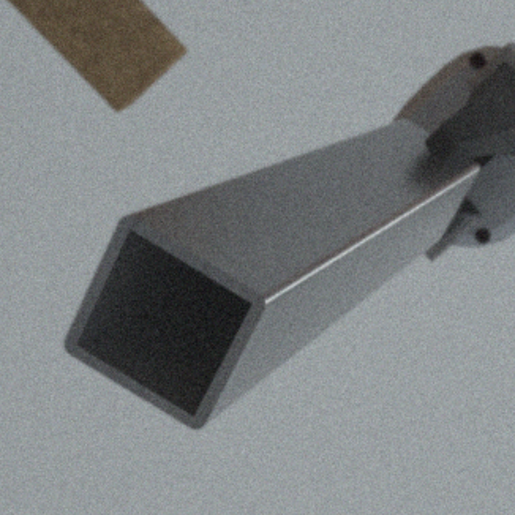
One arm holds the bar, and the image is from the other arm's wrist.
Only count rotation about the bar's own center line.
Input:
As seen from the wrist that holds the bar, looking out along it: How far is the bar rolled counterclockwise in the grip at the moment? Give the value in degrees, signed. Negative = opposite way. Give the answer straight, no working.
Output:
-17
